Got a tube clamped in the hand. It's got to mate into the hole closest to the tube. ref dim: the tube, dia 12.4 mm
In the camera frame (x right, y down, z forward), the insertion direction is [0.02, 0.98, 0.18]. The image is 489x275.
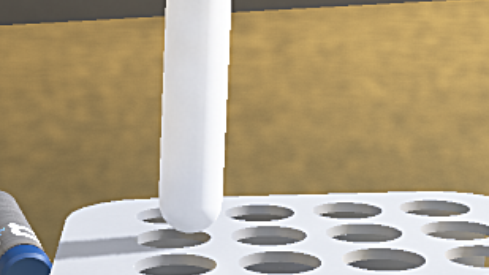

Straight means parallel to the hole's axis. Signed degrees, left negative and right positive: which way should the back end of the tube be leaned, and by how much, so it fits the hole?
-3°
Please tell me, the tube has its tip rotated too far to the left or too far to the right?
Too far to the left.
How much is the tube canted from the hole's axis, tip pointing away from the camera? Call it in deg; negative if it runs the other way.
-1
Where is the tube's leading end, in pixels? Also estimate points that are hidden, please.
(189, 231)
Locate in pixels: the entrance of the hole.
(172, 238)
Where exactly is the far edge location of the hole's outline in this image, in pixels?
(172, 228)
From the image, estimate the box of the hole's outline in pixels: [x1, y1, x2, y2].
[134, 228, 210, 248]
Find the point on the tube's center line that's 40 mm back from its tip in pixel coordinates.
(197, 28)
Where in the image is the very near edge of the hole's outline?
(172, 248)
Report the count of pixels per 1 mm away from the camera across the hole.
1.3
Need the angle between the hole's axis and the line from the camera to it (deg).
75°
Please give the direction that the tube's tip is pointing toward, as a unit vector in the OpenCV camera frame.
[-0.04, 0.99, 0.17]
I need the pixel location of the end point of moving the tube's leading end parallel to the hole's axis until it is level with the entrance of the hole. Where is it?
(189, 239)
